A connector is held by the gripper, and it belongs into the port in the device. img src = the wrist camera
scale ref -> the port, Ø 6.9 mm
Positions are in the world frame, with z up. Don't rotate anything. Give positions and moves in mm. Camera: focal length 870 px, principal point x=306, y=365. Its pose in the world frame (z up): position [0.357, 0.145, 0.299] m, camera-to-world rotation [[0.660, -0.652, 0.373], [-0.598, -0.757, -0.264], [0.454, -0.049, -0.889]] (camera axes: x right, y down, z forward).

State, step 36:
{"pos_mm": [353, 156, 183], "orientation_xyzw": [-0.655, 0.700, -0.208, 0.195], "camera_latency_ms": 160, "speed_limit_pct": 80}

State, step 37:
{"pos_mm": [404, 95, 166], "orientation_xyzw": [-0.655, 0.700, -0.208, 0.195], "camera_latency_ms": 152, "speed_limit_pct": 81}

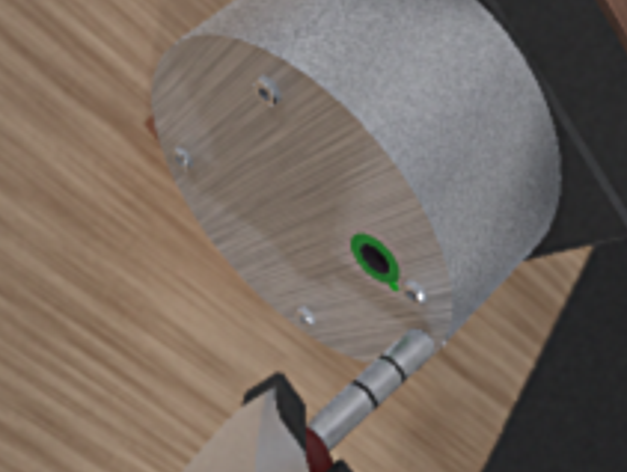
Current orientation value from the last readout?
[-0.655, 0.700, -0.208, 0.195]
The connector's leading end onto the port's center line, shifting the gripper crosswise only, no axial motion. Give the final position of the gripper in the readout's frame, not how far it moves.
[404, 112, 166]
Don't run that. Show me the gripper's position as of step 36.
[353, 156, 183]
